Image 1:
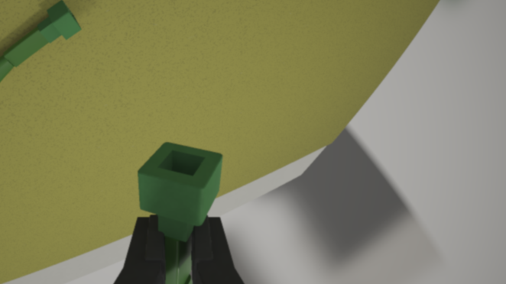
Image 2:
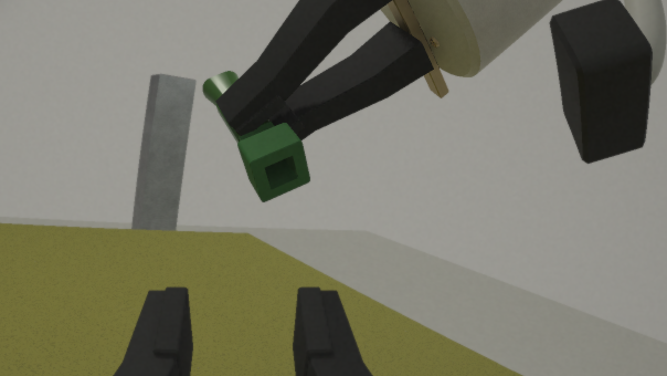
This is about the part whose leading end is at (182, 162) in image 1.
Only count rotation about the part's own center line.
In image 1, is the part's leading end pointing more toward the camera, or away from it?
Toward
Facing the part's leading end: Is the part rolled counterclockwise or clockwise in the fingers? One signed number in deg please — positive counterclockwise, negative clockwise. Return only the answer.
-22
